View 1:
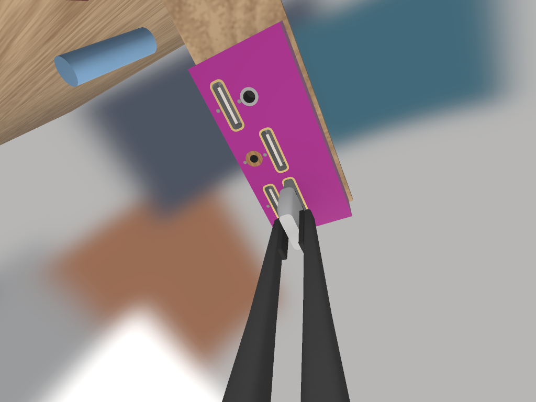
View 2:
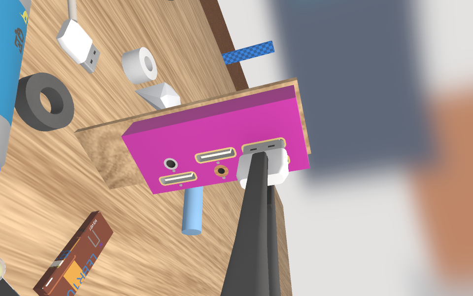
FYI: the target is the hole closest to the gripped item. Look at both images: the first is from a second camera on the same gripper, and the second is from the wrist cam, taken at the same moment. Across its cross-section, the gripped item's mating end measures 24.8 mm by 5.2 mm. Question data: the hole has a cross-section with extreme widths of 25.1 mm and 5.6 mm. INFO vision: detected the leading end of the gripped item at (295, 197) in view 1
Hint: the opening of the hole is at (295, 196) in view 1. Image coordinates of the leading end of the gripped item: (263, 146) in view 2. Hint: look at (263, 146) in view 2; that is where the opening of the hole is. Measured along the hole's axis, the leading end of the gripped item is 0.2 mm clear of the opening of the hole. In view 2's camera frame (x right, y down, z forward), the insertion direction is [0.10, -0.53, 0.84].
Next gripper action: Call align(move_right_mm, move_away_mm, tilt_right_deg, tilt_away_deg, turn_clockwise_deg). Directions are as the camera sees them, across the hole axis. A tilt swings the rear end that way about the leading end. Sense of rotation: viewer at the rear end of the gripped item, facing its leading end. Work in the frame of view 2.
align(-0.1, -0.1, 0, 0, 0)
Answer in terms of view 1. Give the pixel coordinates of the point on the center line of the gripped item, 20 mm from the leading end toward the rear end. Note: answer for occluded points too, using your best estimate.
(294, 216)
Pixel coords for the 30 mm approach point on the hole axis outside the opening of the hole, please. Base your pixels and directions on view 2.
(261, 176)
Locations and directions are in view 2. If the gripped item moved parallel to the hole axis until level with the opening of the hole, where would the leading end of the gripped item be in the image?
(263, 146)
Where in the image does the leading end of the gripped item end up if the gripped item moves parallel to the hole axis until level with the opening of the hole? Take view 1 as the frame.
(295, 197)
